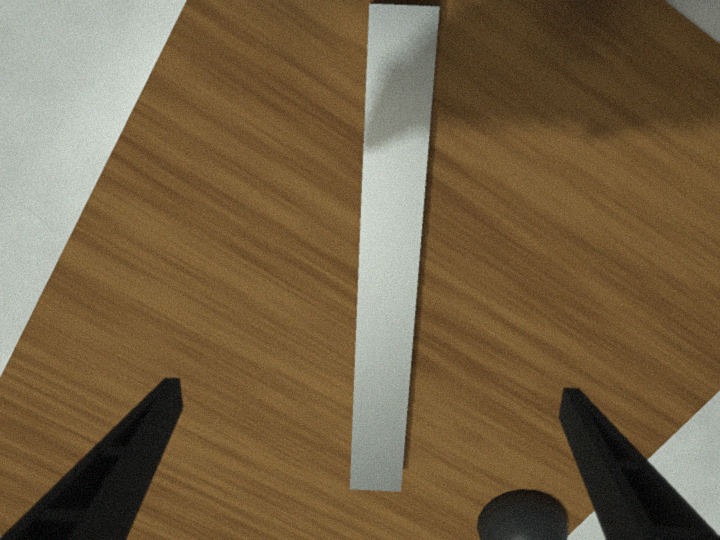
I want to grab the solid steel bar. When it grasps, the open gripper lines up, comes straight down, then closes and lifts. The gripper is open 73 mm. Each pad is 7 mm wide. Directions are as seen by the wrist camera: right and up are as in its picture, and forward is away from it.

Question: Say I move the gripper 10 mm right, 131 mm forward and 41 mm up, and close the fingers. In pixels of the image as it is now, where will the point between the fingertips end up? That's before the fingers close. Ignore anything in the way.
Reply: (389, 228)

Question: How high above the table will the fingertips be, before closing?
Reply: 5 mm

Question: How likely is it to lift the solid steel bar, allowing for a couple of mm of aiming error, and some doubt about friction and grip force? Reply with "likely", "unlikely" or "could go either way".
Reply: likely
